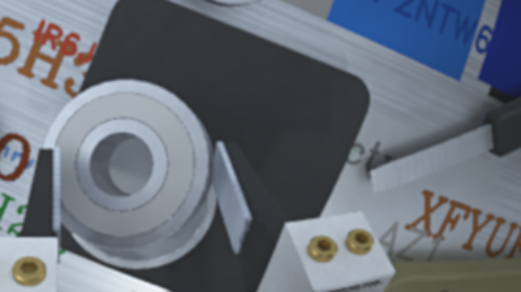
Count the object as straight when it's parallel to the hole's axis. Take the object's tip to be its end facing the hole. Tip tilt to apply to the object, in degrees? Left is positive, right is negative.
+12.2°
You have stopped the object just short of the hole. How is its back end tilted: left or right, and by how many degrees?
Left, 12.2°
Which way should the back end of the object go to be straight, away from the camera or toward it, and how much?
Away from the camera, 15.9 degrees.
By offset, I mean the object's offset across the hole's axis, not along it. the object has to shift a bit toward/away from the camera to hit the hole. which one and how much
away, 15.5 mm
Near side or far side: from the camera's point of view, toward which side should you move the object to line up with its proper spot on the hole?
Far side
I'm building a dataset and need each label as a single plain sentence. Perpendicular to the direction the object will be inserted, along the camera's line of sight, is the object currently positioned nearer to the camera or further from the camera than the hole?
It is positioned nearer to the camera.
